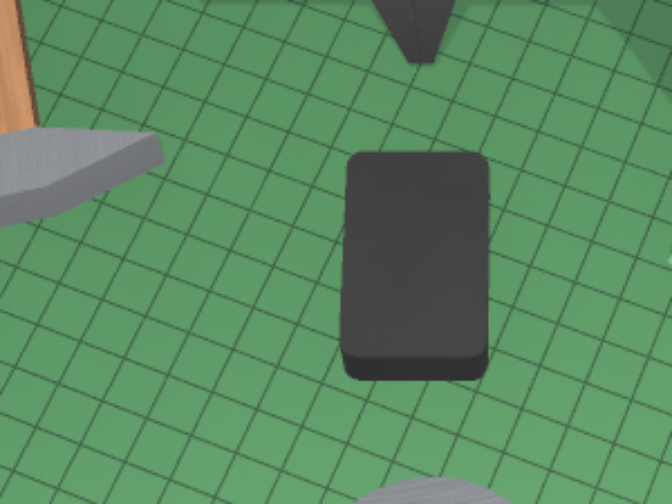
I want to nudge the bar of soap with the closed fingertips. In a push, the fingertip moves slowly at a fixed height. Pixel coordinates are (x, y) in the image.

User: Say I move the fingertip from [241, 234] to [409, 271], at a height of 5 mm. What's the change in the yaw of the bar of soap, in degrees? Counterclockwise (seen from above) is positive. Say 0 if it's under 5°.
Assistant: 0
